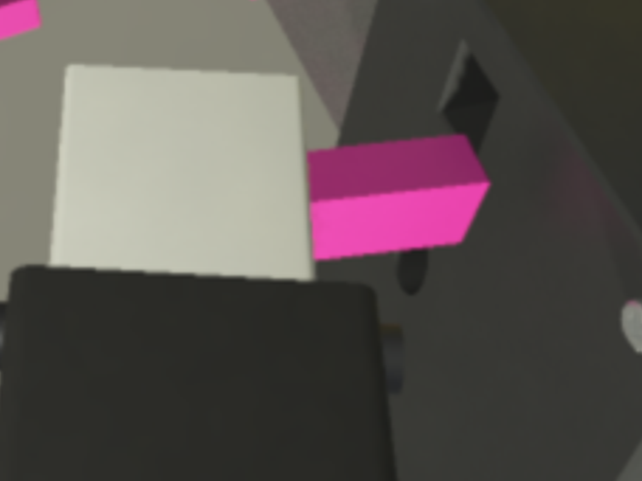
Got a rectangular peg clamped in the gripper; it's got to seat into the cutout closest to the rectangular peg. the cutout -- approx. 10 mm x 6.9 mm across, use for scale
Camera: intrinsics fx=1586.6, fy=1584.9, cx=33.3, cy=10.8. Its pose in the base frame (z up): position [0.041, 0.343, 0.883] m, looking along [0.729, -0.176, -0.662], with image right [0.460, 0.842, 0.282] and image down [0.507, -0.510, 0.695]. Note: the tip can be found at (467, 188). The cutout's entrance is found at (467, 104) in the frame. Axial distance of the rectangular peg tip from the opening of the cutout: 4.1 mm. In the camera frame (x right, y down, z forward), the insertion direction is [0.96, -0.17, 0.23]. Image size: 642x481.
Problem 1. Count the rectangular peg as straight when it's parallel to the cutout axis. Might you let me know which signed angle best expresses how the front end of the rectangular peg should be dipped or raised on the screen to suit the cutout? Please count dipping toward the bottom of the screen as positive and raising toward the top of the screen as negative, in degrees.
-5°
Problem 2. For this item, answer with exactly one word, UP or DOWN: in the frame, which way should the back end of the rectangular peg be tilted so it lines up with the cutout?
DOWN
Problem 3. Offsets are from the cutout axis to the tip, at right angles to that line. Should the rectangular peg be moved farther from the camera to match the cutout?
Yes
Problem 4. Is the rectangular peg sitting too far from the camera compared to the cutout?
No
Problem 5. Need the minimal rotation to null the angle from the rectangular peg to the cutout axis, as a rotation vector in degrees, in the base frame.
[-4, 2, 3]
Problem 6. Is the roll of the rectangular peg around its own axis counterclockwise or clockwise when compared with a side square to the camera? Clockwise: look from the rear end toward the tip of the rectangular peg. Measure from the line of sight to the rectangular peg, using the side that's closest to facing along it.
Counterclockwise
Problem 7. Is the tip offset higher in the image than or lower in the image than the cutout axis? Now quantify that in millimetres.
7.6 mm lower
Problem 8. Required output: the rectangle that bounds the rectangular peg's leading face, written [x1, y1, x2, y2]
[446, 142, 490, 232]
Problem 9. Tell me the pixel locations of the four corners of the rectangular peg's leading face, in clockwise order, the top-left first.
(470, 142), (490, 181), (465, 232), (446, 194)
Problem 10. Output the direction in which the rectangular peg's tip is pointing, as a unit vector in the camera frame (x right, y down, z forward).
[0.97, -0.08, 0.22]
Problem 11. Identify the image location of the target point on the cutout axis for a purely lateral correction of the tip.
(428, 112)
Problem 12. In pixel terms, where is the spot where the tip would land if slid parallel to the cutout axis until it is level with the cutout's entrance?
(507, 179)
